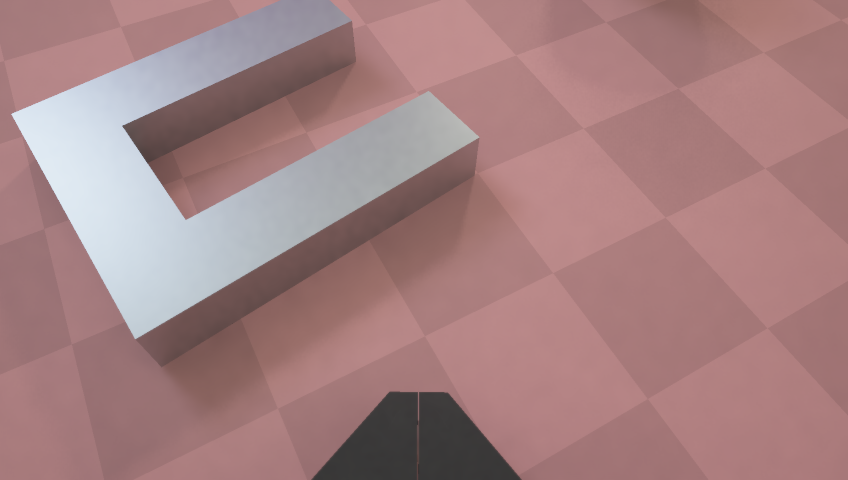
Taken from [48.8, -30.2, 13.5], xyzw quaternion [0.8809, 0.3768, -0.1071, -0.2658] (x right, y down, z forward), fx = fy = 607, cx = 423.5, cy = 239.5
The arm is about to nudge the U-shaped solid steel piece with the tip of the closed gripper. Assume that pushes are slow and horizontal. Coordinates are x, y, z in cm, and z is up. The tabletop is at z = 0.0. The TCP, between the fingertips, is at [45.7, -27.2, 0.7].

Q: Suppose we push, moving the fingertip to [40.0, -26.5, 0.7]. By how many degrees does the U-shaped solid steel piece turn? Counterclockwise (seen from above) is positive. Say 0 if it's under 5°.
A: 0
